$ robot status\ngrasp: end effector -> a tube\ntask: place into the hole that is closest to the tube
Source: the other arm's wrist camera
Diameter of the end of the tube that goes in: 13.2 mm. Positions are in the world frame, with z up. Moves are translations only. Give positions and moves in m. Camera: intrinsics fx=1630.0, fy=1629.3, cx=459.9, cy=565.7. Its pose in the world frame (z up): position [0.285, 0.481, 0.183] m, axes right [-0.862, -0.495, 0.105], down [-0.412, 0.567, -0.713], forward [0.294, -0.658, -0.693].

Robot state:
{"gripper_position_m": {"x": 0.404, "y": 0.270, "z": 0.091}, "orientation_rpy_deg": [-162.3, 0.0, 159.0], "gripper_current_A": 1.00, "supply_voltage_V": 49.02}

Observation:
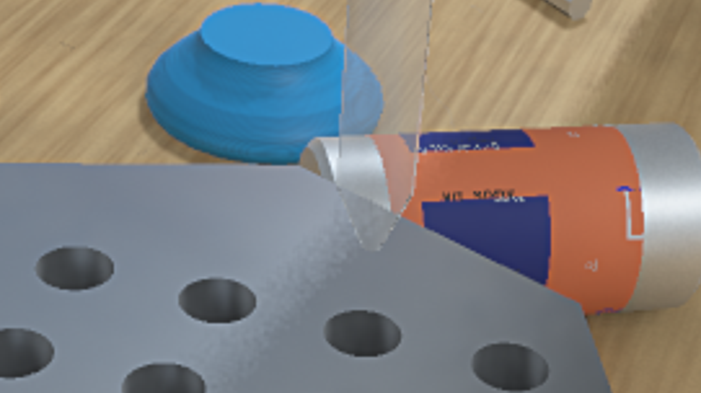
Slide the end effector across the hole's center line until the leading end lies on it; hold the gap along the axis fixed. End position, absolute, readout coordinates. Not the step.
{"x": 0.404, "y": 0.270, "z": 0.091}

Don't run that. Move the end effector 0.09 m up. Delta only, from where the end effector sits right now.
{"x": 0.000, "y": 0.000, "z": 0.090}
